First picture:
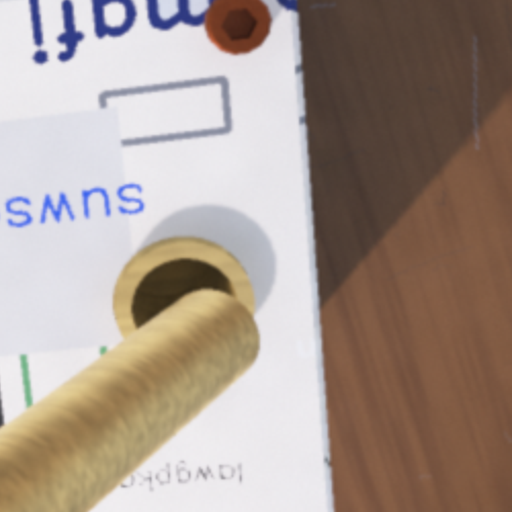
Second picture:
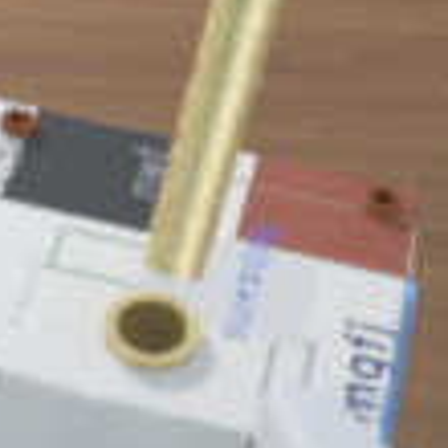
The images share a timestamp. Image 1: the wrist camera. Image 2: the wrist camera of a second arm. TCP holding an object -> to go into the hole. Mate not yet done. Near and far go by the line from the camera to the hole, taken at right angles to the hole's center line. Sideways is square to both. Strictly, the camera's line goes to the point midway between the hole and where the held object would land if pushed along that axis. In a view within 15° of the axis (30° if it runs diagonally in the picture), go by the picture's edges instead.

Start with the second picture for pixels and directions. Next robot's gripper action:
Tilt the object's back end 8° left and 27° to the near side, pivoting on its tip. Move the object 2 mm left and 1 mm to the far side. Then push it straight in.
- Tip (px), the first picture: [212, 336]
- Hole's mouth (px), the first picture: [184, 307]
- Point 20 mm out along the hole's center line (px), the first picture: [214, 386]
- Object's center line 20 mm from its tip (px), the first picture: [119, 410]
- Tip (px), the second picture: [173, 267]
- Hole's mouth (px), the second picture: [151, 326]
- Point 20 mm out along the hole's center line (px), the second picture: [163, 225]
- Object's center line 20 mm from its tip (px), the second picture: [213, 124]
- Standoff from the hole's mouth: 14 mm
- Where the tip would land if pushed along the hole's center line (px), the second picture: [165, 334]
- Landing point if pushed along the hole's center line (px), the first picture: [191, 286]
